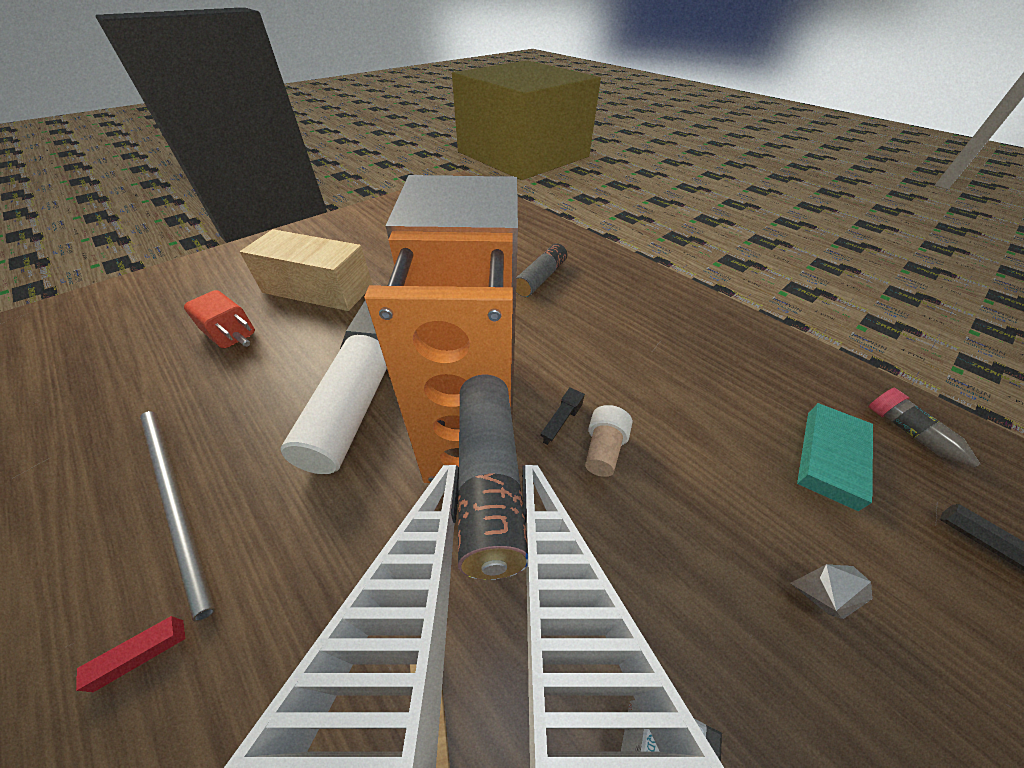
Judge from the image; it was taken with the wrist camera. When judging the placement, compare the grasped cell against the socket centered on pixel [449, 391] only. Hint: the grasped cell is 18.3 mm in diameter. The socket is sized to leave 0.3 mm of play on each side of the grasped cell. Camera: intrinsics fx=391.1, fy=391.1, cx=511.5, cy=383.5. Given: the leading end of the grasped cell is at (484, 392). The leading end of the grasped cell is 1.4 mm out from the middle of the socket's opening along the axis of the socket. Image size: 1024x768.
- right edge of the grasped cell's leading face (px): (507, 393)
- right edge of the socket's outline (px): (473, 393)
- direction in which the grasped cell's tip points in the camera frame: [-0.09, -0.65, 0.75]
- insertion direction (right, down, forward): [0.00, -0.74, 0.67]
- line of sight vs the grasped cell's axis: 42°
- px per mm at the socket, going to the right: 2.7
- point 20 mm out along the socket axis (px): (443, 434)
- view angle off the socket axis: 50°
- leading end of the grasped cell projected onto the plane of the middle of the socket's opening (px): (484, 389)
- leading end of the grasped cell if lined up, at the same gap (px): (448, 394)

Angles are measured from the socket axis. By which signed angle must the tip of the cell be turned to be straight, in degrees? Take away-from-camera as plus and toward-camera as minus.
-8°

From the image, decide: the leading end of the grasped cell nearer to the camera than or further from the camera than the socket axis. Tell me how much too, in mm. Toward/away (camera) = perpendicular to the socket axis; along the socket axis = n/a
nearer, 2.9 mm

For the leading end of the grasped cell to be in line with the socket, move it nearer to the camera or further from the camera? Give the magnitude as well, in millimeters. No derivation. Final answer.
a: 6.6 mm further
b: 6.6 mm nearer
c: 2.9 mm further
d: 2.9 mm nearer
c

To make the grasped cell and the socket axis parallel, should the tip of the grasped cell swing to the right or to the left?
right
